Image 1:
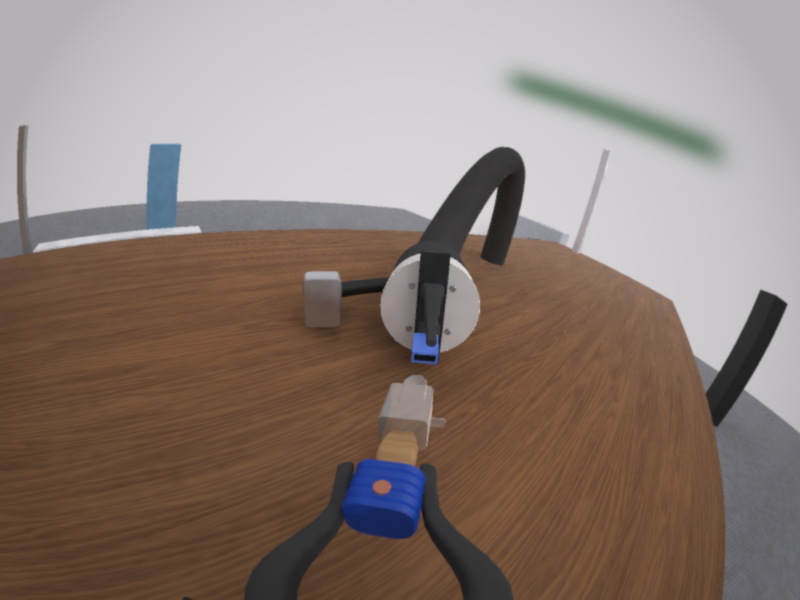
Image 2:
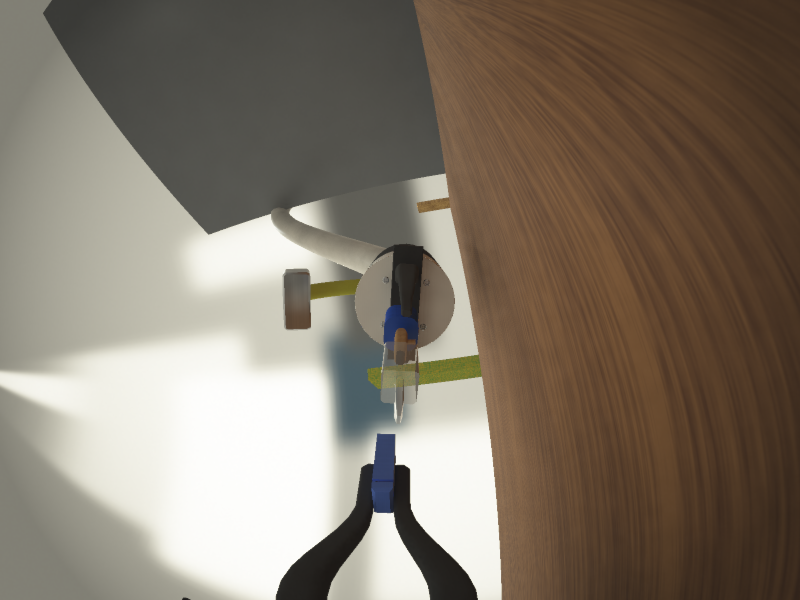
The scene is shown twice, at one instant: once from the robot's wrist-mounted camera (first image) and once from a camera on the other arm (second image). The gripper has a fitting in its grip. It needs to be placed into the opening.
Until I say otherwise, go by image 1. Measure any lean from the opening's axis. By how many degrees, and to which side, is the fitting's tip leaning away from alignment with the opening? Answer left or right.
5 degrees, right
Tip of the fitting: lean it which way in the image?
Left
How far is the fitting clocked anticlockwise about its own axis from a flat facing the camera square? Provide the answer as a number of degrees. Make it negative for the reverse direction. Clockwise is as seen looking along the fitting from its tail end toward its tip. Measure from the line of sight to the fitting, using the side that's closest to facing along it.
11
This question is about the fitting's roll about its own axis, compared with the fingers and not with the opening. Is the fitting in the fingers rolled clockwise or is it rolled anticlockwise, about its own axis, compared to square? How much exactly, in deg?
0°
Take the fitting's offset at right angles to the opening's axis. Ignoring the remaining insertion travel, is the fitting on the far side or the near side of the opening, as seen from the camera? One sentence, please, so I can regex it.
It is on the far side.
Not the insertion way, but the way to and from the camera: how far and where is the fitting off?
4 mm too far from the camera
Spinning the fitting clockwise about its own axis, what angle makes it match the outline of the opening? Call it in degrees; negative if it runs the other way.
4
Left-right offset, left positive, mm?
3 mm
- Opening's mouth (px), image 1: x=424, y=358
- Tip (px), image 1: x=417, y=376
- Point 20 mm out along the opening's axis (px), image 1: x=424, y=378
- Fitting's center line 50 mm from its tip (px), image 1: x=399, y=448
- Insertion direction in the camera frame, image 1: [0.09, -0.32, 0.94]
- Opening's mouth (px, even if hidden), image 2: x=386, y=447
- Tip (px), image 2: x=398, y=420
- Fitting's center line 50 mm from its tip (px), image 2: x=400, y=349
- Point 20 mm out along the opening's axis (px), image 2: x=389, y=413
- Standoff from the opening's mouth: 12 mm
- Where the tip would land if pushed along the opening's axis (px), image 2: x=397, y=441
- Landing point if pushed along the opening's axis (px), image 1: x=418, y=364
